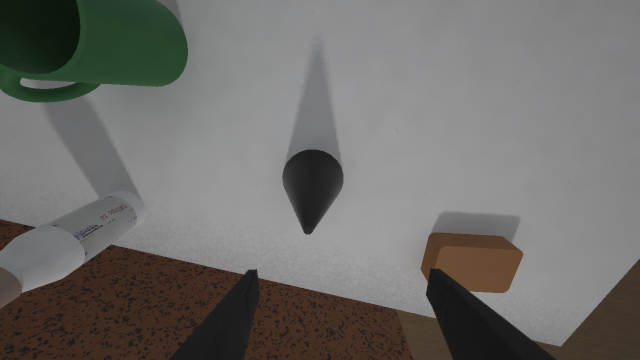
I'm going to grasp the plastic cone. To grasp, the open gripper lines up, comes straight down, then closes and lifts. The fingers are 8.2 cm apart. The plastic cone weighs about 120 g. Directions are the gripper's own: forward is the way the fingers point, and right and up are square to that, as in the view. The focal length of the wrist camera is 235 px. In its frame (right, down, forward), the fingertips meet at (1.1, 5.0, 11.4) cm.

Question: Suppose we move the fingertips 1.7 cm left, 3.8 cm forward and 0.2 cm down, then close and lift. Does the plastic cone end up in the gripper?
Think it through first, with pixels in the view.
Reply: Open fingertips: (246, 241) and (375, 240)
Their height above the table: 11.3 cm
Way in: clear.
Between the pads: nothing. They close 1.0 cm short of it.
Answer: No.

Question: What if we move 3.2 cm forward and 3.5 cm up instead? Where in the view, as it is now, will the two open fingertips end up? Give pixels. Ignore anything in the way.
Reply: (267, 190) and (412, 189)

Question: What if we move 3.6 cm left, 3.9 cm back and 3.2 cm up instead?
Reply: (88, 296) and (375, 295)
